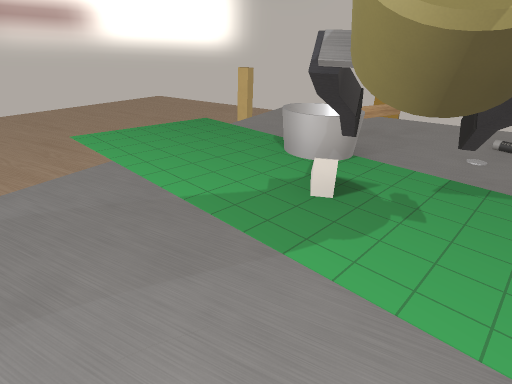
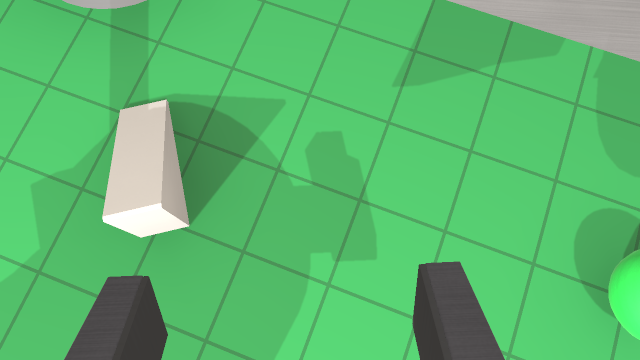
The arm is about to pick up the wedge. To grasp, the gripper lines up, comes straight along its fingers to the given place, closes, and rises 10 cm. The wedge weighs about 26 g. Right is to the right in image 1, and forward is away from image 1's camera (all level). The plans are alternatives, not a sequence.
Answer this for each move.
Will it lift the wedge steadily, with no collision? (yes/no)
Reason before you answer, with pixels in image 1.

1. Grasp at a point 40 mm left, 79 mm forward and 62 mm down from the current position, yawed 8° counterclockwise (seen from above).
Open fingertips: [289, 166] and [356, 173]
Their height above the table: 19 mm
Way in: clear.
The fingers overlap it by 33 mm from their tips.
Width at the pads: 21 mm
Once gripped, the pads press on it head-on.
Weight: about 26 g
Center of mass: [322, 176]
The pads can hold that.
Answer: yes

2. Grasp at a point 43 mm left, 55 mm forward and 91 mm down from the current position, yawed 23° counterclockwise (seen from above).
Open fingertips: [286, 203] and [354, 204]
Their height above the table: -9 mm
Way in: a finger hits the table at [376, 210].
Answer: no

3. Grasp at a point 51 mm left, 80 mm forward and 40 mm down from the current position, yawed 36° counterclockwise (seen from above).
Open fingertips: [283, 149] and [344, 146]
Their height above the table: 42 mm
Way in: clear.
Between the pads: nothing. They close 3 mm to the side of it.
Answer: no

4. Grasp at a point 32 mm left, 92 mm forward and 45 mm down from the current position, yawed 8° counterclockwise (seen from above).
Open fingertips: [297, 147] and [363, 153]
Their height above the table: 37 mm
Way in: clear.
Between the pads: nothing. They close 6 mm to the side of it.
Answer: no
